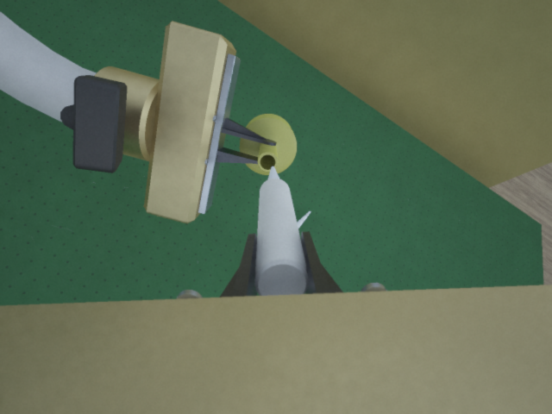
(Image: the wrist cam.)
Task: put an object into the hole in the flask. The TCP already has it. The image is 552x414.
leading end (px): (272,167)
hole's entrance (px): (267,162)
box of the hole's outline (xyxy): [260, 154, 275, 169]
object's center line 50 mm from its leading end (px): (274,193)
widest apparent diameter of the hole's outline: 15 px
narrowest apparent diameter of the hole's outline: 15 px
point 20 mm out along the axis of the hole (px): (267,169)

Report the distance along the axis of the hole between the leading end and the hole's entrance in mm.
Hard to tell from nearly end-on: probably 11 to 34 mm. A look from the side would help.
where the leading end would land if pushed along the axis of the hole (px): (272,159)

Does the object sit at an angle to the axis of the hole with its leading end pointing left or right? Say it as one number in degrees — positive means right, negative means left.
-0.7

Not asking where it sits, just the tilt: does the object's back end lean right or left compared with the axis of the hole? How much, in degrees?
right, 0.7°

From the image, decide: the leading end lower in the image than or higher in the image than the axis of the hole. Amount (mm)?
higher, 1.7 mm

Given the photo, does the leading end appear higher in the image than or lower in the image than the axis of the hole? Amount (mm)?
higher, 1.7 mm
